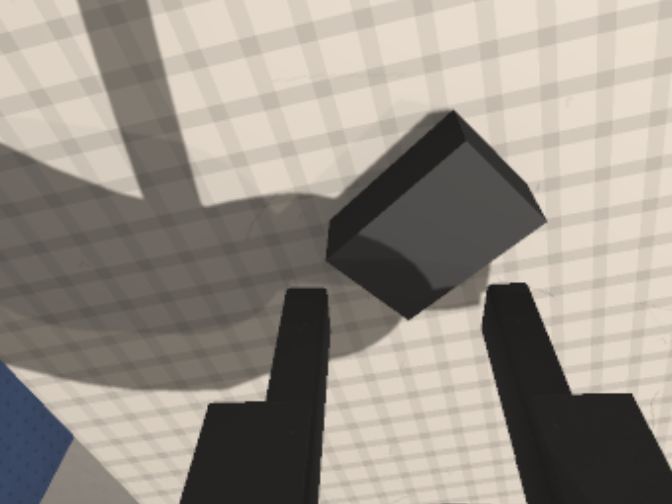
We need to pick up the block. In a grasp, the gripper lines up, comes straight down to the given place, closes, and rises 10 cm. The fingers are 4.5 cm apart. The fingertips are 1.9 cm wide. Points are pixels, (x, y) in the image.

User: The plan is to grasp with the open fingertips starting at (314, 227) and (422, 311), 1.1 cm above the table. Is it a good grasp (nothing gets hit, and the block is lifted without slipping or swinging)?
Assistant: Yes.
